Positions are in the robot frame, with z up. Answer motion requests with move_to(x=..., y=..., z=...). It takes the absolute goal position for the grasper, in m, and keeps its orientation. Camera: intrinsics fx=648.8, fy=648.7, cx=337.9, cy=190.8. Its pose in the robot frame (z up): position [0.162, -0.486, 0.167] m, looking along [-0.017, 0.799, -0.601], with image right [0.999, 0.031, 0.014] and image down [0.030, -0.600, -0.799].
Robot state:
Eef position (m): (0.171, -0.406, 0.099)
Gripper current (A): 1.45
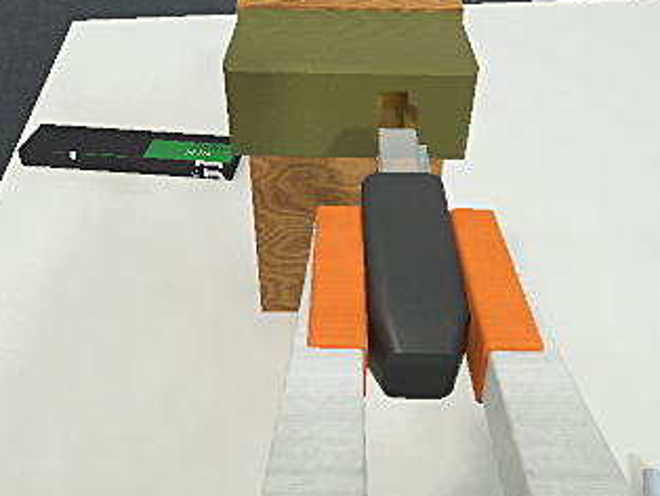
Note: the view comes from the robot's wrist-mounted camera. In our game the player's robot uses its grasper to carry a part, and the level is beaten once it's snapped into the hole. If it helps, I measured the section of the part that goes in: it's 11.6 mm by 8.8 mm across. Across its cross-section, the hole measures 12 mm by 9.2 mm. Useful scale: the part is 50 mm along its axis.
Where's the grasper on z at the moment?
0.099

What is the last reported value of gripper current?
1.45 A

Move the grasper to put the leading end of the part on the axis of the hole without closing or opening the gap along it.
move_to(x=0.172, y=-0.406, z=0.096)
